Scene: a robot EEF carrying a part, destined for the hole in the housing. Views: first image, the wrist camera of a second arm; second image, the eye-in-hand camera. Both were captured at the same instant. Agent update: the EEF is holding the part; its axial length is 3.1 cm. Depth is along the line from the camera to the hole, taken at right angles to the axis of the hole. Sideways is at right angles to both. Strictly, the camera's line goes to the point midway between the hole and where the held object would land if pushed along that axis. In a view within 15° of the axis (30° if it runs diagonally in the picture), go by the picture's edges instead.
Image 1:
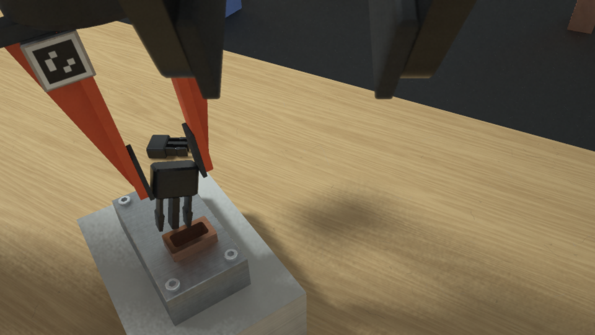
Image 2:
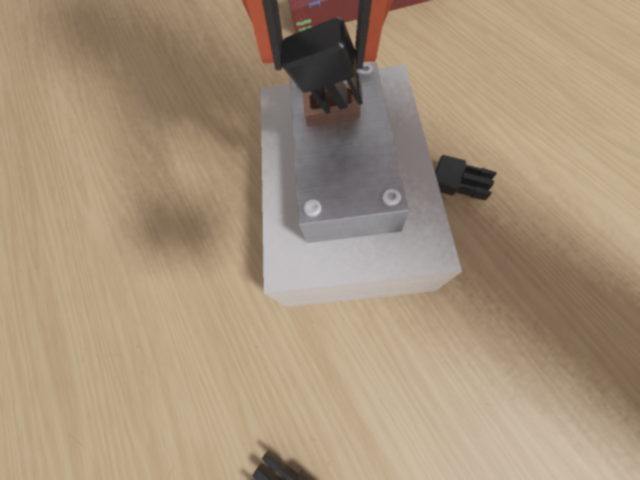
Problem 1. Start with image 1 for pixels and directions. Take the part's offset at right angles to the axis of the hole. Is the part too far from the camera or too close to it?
Too far from the camera, by 4.4 mm.

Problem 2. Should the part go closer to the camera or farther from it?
Closer
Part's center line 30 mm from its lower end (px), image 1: (174, 165)

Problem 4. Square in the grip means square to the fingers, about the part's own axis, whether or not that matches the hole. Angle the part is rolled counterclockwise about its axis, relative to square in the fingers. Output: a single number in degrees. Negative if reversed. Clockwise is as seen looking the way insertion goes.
+3
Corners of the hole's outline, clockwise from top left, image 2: (308, 94), (350, 87), (353, 103), (310, 110)

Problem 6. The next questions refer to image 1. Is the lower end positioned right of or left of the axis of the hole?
Left

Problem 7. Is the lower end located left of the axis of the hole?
Yes
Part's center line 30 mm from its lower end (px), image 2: (310, 42)
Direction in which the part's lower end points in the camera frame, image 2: [0.39, 0.10, 0.92]
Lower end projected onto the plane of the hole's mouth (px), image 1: (174, 231)
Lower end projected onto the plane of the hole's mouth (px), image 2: (344, 107)
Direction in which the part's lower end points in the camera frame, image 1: [-0.11, 0.93, 0.35]

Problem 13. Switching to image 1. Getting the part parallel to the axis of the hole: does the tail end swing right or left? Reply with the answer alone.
Left

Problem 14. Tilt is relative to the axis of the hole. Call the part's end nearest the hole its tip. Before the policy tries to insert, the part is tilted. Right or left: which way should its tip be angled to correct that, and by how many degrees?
Right, 14 degrees
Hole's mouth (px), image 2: (330, 98)

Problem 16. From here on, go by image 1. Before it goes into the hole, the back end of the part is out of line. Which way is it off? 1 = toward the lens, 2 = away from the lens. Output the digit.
2
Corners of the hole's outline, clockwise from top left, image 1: (168, 236), (201, 220), (209, 231), (175, 248)
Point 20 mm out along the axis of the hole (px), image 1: (181, 203)
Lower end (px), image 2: (343, 99)
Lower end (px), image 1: (173, 225)

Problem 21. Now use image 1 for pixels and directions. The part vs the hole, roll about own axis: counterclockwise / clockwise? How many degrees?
Clockwise, 6 degrees

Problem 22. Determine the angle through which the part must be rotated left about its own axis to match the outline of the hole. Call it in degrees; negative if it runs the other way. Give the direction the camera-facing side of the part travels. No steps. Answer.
-6

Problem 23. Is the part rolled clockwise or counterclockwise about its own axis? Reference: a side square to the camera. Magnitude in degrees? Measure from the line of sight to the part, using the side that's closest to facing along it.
Counterclockwise, 16 degrees
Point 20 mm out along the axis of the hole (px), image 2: (325, 50)
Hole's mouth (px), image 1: (189, 234)

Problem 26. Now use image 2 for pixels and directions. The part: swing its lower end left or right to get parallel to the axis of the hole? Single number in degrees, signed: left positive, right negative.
+17

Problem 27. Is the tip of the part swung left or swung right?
It's swung right.

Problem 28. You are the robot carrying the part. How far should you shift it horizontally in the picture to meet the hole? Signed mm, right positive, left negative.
-5.0 mm
